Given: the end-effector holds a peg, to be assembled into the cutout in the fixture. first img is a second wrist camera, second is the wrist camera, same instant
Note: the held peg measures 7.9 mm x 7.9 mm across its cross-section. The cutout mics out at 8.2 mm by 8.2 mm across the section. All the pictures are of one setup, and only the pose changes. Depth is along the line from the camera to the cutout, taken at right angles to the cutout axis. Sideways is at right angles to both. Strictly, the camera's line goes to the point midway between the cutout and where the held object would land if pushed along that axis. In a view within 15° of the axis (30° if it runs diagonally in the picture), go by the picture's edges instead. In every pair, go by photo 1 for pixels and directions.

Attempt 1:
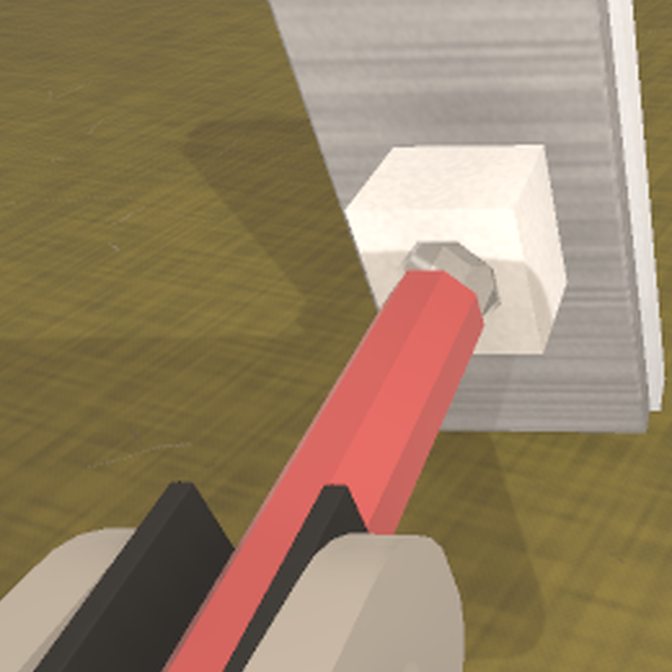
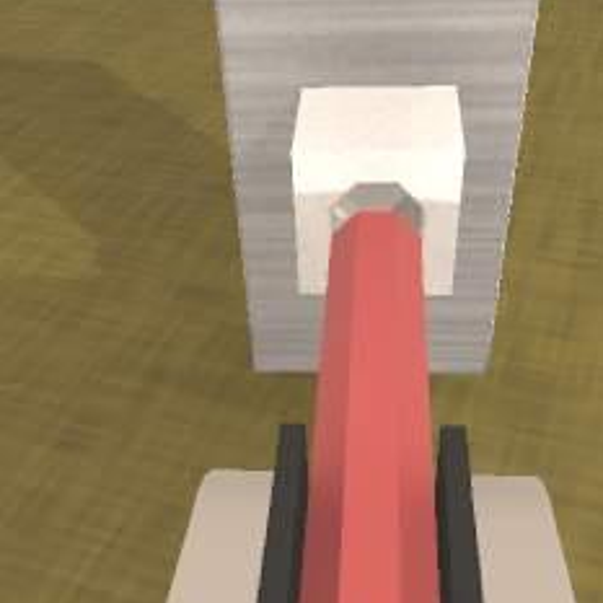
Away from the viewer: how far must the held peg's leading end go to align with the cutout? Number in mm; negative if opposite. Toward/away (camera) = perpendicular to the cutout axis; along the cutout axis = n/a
0.0

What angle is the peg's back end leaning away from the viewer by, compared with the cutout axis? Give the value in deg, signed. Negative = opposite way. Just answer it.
0

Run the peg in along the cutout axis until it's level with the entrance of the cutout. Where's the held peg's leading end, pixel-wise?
[449, 286]

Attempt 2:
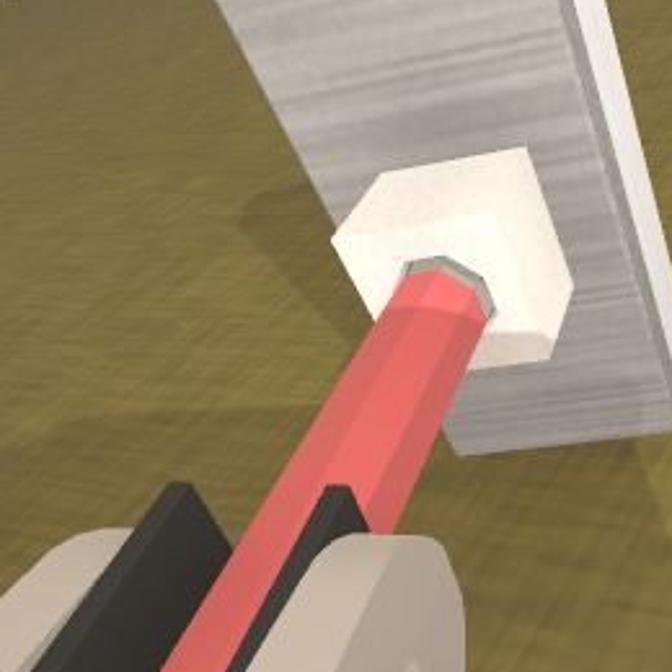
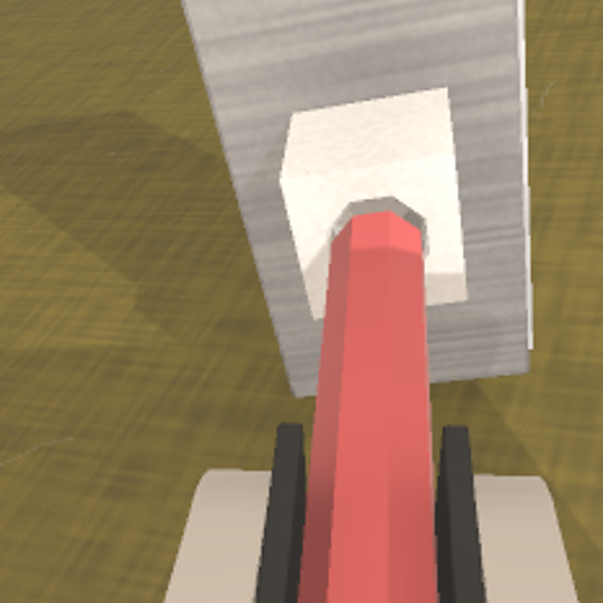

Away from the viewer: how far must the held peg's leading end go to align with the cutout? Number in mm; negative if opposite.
0.0

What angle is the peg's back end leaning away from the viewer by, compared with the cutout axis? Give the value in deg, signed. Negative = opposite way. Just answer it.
0

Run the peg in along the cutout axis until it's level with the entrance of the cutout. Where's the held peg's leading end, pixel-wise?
[444, 302]

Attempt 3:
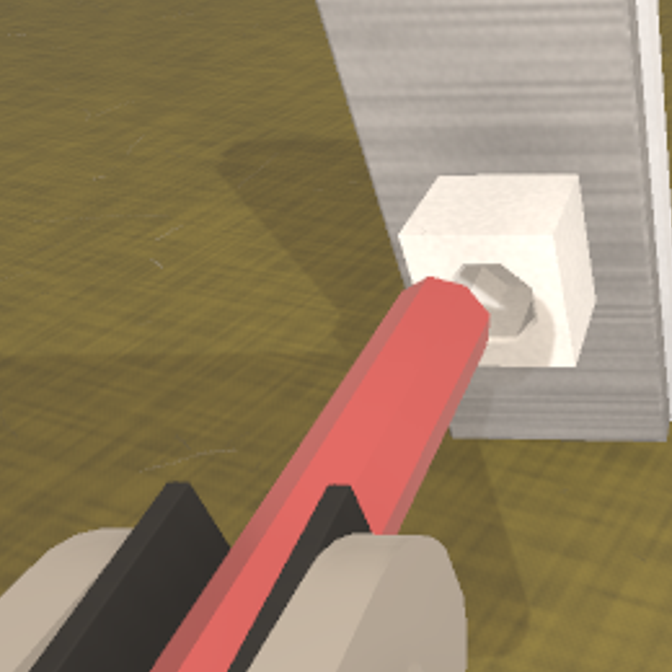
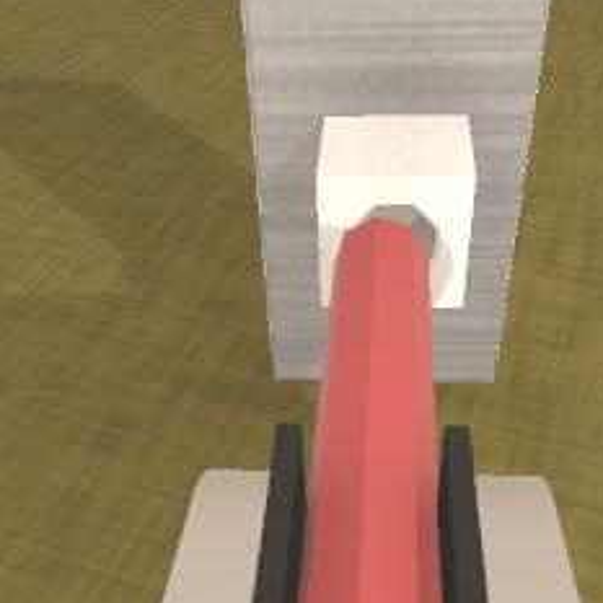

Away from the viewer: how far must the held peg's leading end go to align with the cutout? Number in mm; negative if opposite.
+2.5

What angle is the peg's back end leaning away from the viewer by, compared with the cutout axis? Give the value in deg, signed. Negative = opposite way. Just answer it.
0

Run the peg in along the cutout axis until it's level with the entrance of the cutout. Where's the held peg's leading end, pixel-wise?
[471, 269]

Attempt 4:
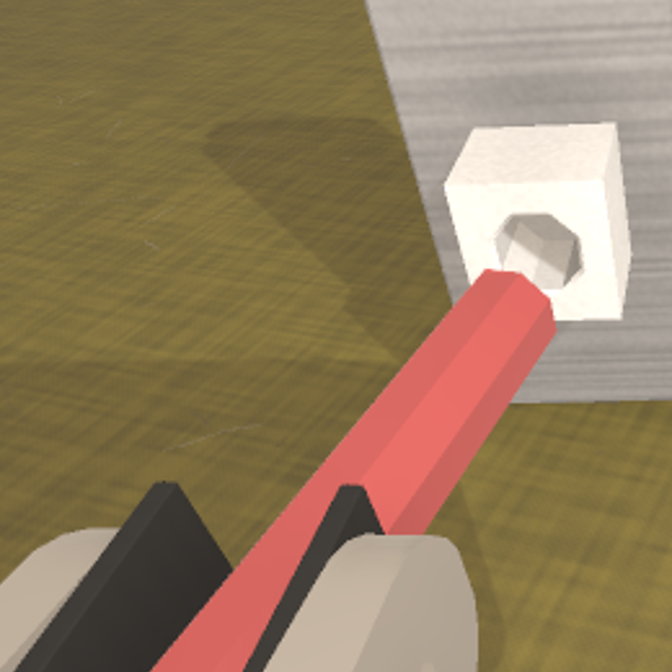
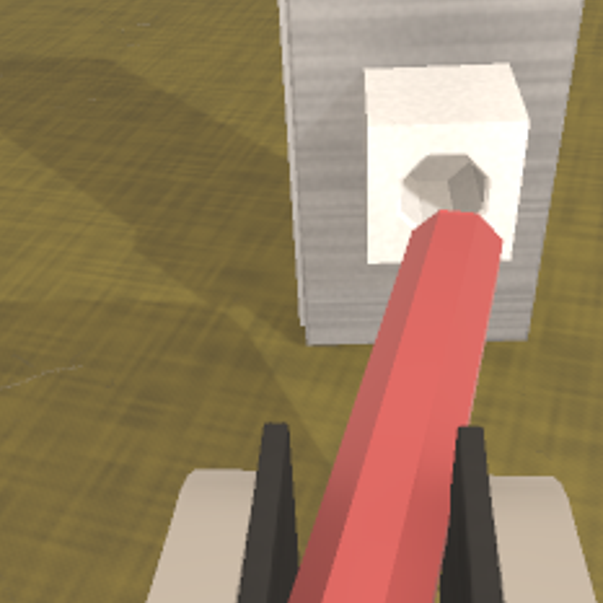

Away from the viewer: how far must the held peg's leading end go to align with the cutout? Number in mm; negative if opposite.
+1.3

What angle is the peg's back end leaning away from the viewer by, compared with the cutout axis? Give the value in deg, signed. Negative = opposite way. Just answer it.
+6

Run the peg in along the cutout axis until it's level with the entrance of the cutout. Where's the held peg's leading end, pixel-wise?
[534, 242]

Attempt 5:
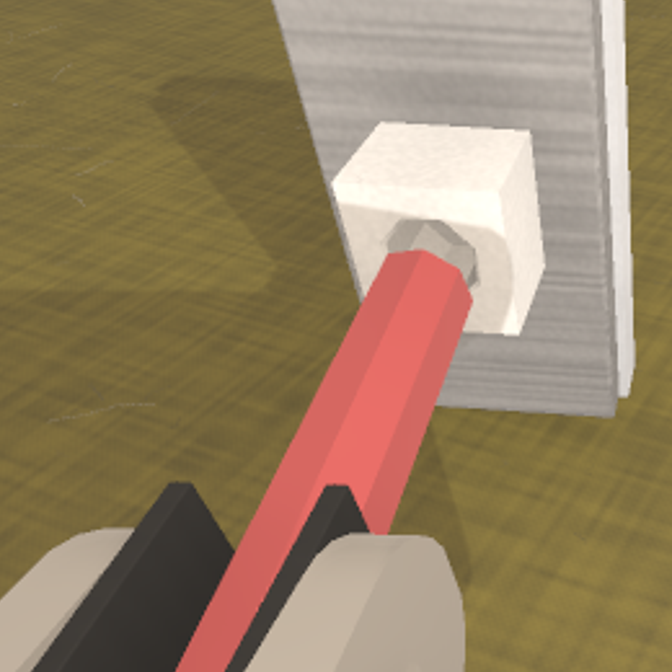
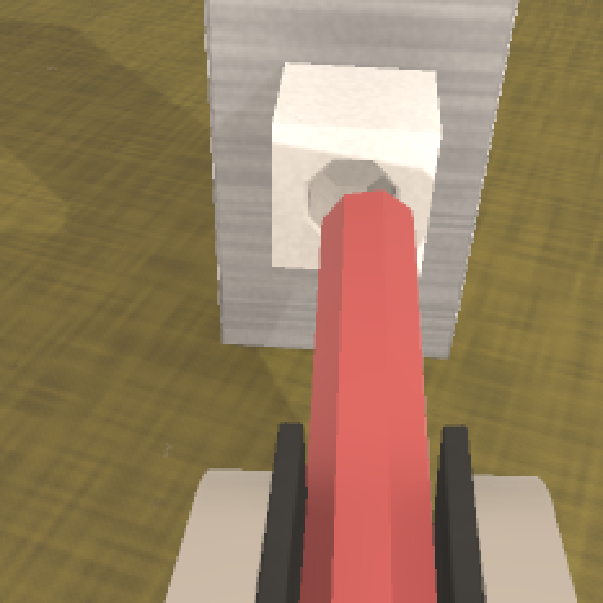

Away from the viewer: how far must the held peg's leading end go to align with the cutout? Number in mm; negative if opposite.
+2.2

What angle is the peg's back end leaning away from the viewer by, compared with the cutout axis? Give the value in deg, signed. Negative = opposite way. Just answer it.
+2

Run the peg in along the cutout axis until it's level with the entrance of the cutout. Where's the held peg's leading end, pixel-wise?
[446, 249]

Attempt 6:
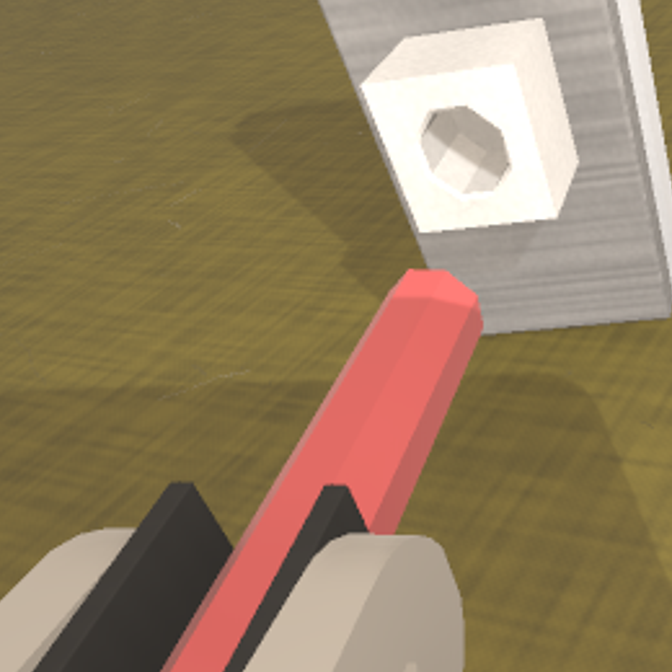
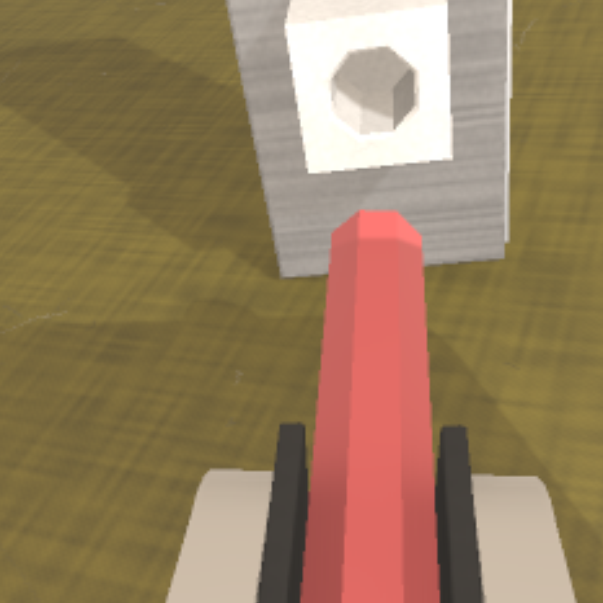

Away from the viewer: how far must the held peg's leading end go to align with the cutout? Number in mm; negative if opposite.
-4.9

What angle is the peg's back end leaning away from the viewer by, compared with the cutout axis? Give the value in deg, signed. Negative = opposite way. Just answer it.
0

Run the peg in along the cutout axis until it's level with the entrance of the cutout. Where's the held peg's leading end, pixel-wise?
[483, 218]
